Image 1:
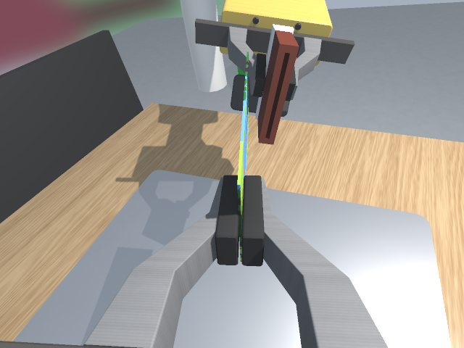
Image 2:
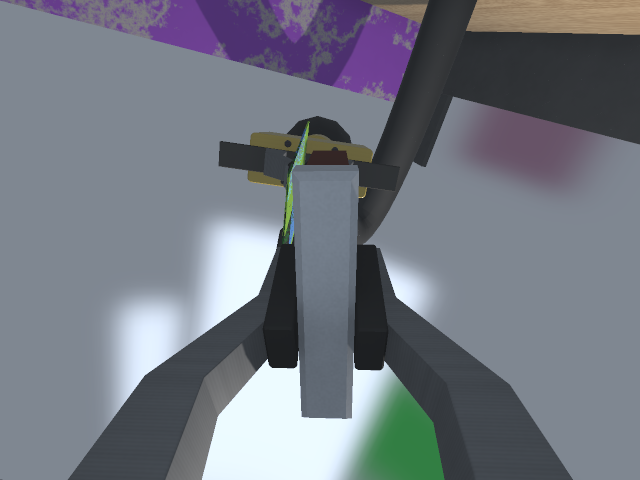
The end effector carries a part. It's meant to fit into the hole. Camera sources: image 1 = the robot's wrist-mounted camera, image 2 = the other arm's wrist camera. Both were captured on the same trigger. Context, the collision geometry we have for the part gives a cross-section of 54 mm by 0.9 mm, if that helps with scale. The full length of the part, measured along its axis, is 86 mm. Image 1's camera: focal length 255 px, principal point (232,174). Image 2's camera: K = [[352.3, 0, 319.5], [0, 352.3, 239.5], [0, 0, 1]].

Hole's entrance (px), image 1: (276,100)
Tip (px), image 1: (247,98)
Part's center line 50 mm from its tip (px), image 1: (244,160)
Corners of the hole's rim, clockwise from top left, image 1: (285,52), (290,53), (269,139), (265,138)
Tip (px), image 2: (283,240)
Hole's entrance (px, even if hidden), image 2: (329,242)
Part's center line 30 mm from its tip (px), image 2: (292,207)
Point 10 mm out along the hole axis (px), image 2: (330,232)
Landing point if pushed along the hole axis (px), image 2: (279,249)
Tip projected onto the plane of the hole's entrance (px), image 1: (247,92)
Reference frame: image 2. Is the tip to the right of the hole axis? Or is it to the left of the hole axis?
Left
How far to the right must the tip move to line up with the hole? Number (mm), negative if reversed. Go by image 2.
17.0
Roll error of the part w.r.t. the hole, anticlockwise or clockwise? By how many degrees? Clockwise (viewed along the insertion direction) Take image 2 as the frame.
Anticlockwise, 8 deg
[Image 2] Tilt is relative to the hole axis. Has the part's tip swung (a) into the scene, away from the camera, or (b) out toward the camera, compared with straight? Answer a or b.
a
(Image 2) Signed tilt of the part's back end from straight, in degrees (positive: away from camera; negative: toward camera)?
-9°
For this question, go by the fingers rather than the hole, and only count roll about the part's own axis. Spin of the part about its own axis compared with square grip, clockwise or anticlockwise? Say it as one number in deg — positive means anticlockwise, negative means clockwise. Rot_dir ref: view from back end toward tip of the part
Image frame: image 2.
0
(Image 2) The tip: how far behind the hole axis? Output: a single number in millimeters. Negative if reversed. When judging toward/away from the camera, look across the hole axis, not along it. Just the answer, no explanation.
7.0
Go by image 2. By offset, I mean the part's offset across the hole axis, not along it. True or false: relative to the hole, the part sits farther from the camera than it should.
True
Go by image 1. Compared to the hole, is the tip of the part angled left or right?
Right.
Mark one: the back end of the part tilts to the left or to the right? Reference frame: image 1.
left
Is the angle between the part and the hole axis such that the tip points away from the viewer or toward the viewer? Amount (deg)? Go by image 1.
Toward, 9 deg
